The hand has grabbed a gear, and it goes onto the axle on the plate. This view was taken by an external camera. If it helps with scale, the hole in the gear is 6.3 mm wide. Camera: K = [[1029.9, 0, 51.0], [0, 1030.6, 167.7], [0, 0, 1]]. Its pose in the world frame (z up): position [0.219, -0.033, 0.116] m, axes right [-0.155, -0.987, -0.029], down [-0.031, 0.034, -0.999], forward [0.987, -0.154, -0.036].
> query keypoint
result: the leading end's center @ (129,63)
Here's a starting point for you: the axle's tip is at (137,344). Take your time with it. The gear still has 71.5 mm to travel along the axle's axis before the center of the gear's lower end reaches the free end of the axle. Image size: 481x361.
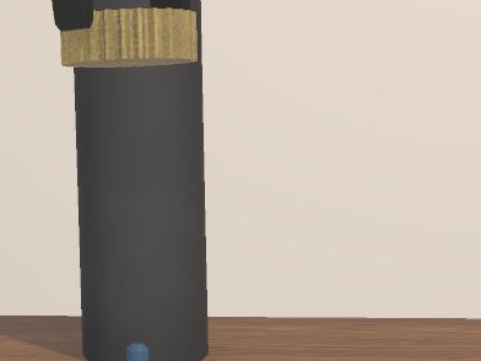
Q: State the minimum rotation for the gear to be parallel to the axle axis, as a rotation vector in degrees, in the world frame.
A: [0, 0, 0]

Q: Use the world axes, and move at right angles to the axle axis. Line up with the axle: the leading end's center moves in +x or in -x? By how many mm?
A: 0 mm

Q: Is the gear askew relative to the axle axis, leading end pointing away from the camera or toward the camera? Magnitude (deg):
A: 0 degrees

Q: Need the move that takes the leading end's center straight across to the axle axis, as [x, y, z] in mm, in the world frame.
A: [0.1, -0.3, 0.0]
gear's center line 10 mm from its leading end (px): (127,23)
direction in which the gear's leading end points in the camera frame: [0.03, 1.00, 0.04]
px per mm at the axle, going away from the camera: 0.8
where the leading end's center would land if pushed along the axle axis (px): (136,344)
